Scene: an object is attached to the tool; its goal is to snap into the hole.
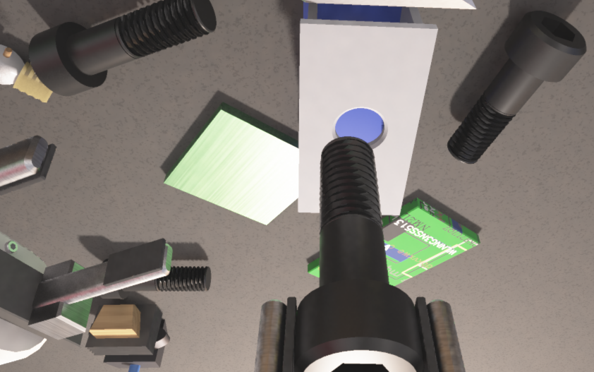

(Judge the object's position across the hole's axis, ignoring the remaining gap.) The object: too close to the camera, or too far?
Too close
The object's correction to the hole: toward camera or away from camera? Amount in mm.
Away from camera, 10.9 mm.
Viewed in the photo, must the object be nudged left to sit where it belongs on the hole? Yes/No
No
